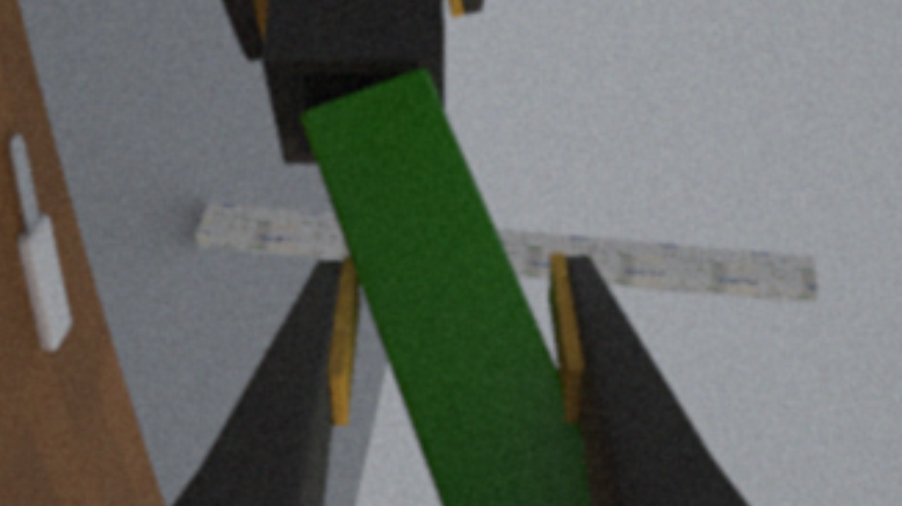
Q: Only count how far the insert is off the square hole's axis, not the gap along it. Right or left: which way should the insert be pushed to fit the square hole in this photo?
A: It should be pushed to the left.
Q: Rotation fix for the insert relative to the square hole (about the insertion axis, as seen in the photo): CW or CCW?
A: CW
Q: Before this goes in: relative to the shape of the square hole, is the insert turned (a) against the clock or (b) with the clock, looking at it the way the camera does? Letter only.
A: a
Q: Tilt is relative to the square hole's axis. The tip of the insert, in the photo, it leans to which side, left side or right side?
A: left
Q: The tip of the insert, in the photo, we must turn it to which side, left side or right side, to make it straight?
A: right
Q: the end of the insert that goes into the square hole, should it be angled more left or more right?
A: right
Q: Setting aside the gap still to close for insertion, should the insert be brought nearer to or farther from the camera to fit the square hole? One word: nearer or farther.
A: farther
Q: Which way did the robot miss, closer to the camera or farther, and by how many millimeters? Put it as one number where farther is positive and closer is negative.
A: -3.6 mm
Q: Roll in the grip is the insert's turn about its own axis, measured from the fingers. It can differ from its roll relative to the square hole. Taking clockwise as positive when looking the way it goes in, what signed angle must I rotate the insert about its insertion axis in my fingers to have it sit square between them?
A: 6.3°
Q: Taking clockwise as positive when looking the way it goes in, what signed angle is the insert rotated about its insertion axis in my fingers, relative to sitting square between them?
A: -6.3°
